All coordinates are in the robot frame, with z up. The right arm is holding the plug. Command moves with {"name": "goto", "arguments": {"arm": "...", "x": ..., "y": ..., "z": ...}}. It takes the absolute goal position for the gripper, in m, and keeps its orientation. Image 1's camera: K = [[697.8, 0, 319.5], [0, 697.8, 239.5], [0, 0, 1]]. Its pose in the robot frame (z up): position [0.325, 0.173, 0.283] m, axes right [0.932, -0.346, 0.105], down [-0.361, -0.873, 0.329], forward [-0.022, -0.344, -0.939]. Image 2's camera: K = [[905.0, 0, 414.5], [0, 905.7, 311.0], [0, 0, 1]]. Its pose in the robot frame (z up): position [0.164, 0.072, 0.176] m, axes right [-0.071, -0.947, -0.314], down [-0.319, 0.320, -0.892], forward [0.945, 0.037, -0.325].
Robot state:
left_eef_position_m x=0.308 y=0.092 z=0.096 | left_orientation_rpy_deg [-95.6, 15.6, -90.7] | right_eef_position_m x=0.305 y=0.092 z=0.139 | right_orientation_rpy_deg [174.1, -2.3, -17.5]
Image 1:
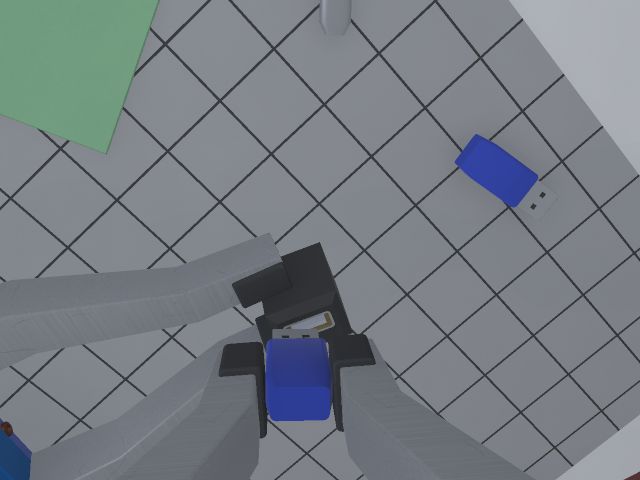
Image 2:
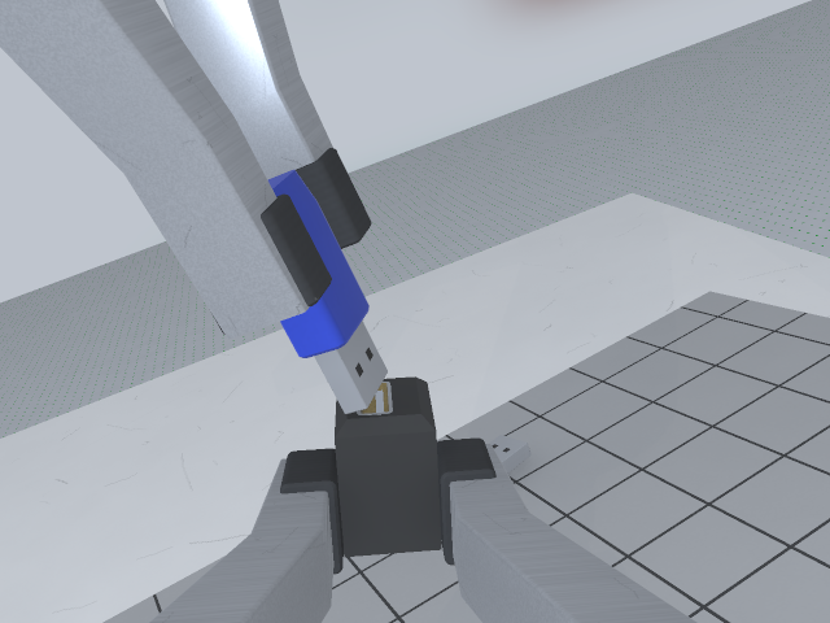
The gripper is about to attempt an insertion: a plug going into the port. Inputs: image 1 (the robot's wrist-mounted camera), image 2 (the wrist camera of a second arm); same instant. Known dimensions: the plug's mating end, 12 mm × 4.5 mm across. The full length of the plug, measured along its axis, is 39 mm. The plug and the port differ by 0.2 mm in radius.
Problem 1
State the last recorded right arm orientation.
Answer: [174.1, -2.3, -17.5]
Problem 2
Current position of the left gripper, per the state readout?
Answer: x=0.308 y=0.092 z=0.096
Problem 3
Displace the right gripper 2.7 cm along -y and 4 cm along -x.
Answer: {"name": "goto", "arguments": {"arm": "right", "x": 0.265, "y": 0.065, "z": 0.139}}
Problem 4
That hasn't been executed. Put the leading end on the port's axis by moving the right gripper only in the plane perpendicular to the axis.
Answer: {"name": "goto", "arguments": {"arm": "right", "x": 0.309, "y": 0.091, "z": 0.139}}
